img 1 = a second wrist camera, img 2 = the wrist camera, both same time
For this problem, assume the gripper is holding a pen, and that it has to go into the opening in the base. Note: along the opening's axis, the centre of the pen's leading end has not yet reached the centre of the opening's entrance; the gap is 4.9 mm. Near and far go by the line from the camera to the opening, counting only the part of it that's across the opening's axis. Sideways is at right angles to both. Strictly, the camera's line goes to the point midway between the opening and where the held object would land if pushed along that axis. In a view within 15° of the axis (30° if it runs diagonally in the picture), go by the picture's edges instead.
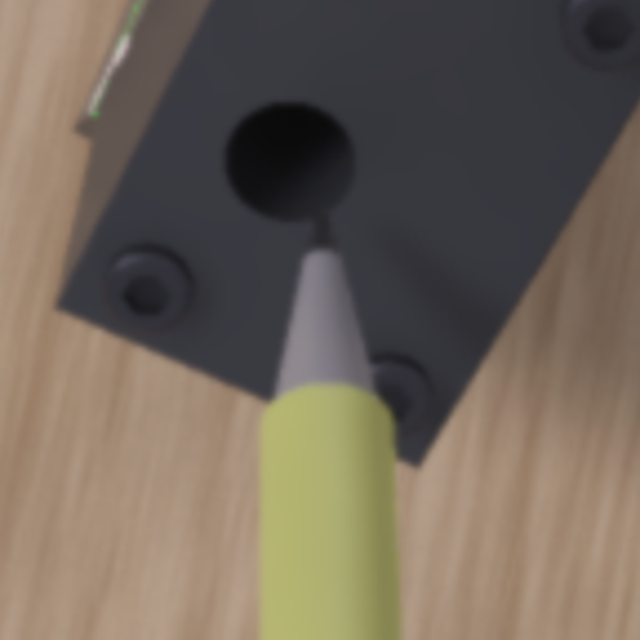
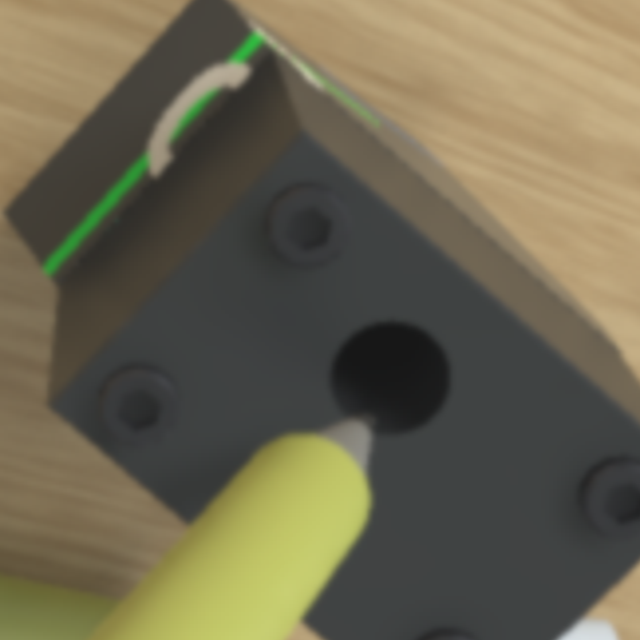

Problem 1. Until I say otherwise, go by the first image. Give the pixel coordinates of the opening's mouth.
(290, 162)

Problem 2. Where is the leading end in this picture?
(321, 212)

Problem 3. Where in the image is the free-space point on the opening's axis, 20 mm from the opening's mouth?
(280, 285)

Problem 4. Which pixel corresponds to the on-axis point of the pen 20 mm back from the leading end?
(326, 413)

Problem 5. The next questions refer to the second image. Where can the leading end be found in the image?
(367, 419)

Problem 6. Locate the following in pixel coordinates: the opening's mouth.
(390, 378)

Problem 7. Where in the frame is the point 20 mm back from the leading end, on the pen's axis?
(310, 489)

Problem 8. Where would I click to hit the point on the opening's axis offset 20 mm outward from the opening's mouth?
(420, 458)

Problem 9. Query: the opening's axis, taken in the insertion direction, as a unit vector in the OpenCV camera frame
[0.11, -0.24, 0.97]

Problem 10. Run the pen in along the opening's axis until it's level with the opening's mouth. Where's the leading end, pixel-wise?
(361, 400)

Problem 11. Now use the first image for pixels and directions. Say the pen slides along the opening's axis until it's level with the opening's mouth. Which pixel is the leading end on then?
(323, 184)

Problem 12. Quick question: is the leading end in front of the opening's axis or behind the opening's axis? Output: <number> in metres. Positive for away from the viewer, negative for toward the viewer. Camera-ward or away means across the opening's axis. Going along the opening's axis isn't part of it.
0.0016

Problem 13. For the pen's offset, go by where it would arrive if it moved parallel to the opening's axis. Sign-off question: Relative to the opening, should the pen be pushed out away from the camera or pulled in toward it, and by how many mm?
In toward the camera, 1.6 mm

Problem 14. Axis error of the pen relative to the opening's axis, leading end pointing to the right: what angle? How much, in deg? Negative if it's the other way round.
-3.2

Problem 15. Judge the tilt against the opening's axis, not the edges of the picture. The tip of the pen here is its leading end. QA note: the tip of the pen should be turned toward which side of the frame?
Right

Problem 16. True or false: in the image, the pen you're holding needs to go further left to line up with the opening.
True

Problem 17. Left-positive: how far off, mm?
-2.5 mm

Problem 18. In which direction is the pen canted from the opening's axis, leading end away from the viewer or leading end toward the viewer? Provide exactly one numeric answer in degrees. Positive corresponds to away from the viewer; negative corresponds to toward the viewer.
-17.2
